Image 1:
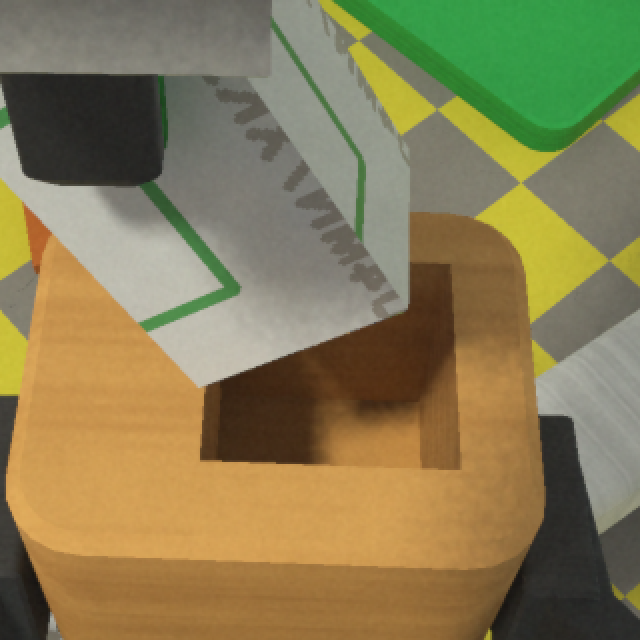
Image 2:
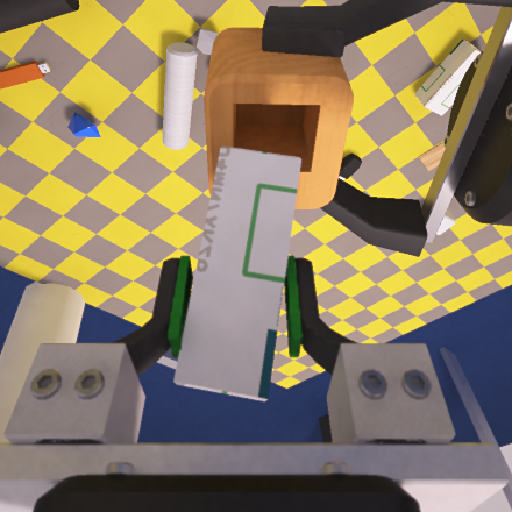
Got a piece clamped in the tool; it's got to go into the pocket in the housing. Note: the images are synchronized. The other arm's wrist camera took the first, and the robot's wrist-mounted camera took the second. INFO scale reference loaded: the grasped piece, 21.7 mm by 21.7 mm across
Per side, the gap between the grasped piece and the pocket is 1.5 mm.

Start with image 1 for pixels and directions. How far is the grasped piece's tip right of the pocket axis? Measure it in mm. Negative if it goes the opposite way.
-2.9
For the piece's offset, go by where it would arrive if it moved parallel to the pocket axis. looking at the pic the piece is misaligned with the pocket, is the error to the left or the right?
to the left
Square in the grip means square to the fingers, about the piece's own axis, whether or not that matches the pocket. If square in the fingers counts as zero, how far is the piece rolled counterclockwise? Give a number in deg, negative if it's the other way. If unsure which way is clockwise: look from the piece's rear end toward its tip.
1
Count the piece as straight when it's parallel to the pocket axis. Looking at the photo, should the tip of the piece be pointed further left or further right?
It should be pointed further left.
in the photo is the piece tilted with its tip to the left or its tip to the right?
right
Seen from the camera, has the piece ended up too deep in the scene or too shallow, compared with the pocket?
Too deep
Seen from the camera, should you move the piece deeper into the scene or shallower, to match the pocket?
Shallower
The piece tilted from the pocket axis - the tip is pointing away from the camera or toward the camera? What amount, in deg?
8° toward
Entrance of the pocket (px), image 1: [331, 357]
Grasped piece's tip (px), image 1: [309, 272]
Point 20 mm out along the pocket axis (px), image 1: [345, 221]
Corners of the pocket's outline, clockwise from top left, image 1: [214, 255], [451, 263], [461, 470], [199, 460]
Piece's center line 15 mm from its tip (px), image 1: [222, 157]
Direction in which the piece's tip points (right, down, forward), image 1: [0.53, 0.55, 0.65]
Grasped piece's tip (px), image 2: [261, 163]
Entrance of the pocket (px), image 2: [274, 139]
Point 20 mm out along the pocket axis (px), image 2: [277, 184]
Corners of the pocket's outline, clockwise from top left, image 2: [233, 103], [320, 105], [310, 172], [233, 170]
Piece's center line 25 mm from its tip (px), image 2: [246, 249]
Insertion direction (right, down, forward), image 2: [0.00, -0.64, 0.77]
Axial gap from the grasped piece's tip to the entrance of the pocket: 8.2 mm
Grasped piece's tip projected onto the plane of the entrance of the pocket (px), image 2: [260, 146]
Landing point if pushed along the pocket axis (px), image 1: [306, 323]
